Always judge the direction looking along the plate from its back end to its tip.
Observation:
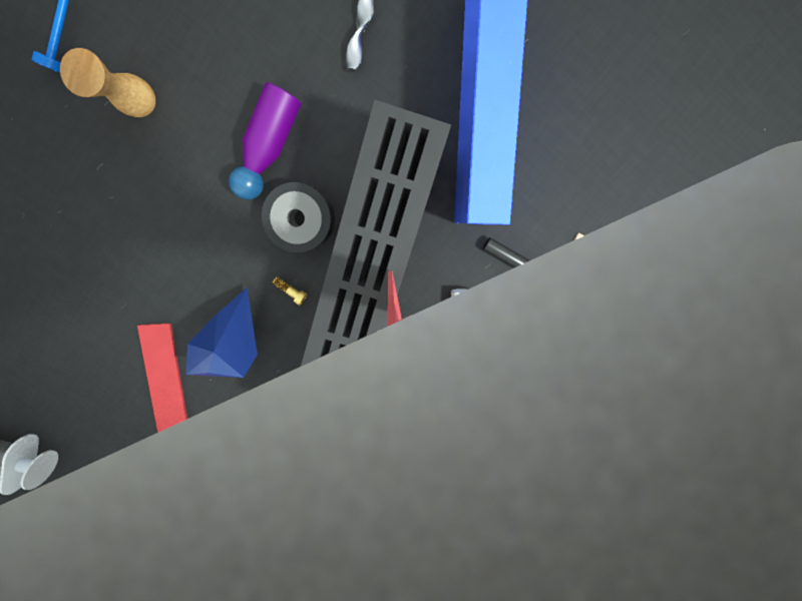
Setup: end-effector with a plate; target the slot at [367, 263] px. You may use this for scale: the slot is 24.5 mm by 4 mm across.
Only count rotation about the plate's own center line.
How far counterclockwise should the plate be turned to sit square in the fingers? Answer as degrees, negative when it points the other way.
14.7
